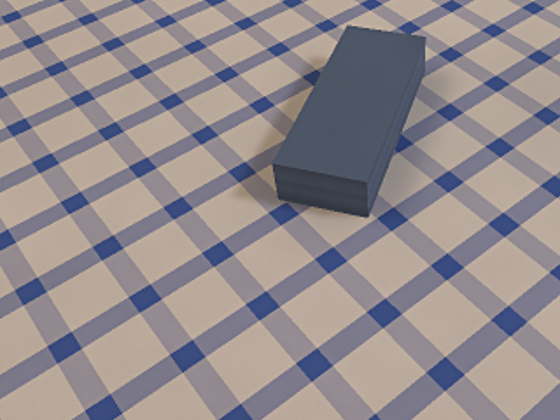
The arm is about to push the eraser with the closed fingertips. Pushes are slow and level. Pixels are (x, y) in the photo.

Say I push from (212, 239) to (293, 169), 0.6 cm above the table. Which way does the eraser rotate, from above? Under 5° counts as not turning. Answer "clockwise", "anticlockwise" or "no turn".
no turn
